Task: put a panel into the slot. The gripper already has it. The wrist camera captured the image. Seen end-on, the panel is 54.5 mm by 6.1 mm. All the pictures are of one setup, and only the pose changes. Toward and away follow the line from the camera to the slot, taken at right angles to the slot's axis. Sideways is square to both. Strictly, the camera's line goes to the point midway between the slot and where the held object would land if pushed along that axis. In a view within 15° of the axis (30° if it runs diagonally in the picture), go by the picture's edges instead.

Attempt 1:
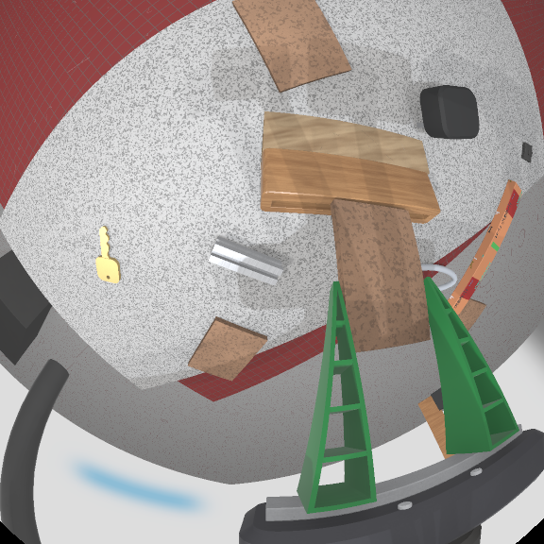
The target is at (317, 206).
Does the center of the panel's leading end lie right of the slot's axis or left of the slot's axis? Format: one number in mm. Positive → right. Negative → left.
33.4
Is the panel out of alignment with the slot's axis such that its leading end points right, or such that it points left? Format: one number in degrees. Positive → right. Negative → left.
0
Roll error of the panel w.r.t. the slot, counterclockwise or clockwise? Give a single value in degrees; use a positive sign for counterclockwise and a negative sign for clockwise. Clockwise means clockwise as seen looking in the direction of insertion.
-3
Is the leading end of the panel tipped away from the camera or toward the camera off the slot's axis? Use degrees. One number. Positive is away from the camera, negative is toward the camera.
0
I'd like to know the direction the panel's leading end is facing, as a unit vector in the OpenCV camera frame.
[0.00, -0.93, 0.38]
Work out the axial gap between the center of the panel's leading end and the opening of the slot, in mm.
2.7

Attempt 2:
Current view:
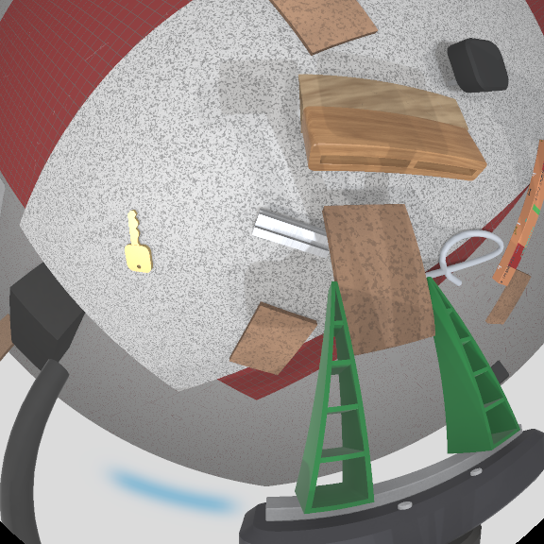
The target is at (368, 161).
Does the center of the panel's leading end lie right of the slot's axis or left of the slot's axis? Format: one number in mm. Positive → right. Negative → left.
-9.0
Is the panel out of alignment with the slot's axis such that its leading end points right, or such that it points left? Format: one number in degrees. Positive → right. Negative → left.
-2
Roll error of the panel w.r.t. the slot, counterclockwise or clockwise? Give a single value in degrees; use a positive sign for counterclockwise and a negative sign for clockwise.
-2
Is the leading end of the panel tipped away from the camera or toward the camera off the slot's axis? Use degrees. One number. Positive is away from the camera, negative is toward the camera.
-1
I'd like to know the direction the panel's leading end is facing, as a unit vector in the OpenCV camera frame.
[-0.08, -0.92, 0.37]
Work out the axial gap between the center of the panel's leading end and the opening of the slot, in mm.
16.8
